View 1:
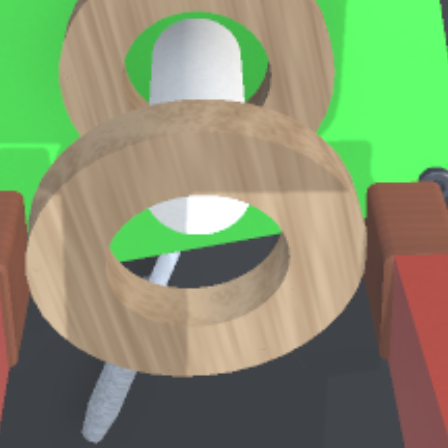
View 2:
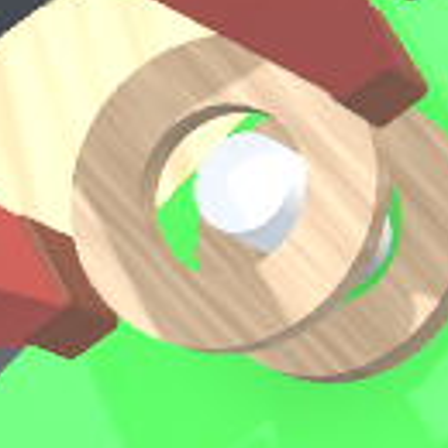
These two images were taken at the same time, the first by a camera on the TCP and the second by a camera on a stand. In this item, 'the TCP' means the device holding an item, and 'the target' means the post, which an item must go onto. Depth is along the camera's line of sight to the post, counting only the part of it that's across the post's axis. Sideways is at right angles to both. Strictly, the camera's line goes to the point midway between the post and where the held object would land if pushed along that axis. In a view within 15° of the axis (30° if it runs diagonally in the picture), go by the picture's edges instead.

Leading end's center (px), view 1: [194, 226]
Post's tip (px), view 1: [197, 190]
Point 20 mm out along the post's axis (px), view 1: [199, 293]
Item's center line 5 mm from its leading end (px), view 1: [196, 254]
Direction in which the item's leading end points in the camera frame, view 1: [-0.06, -0.51, 0.86]
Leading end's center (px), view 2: [237, 196]
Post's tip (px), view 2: [241, 181]
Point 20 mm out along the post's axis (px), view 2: [176, 145]
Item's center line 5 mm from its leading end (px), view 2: [226, 190]
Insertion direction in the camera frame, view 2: [0.28, 0.38, 0.88]
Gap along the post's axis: 3.4 mm
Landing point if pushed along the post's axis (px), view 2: [248, 201]
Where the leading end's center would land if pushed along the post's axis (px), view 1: [194, 210]
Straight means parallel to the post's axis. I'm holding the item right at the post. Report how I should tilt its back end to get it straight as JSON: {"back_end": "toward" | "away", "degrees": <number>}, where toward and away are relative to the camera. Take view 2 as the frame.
{"back_end": "away", "degrees": 9}
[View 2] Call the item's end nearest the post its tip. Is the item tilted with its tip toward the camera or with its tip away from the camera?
It's tilted 9° with its tip away from the camera.
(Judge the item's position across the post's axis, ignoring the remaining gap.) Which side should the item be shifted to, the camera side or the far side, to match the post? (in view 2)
The far side, 2.6 mm.
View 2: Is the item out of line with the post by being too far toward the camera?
Yes
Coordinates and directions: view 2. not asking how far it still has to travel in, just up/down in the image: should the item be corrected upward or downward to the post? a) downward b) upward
b
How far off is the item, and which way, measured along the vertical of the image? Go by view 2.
2.0 mm toward the bottom
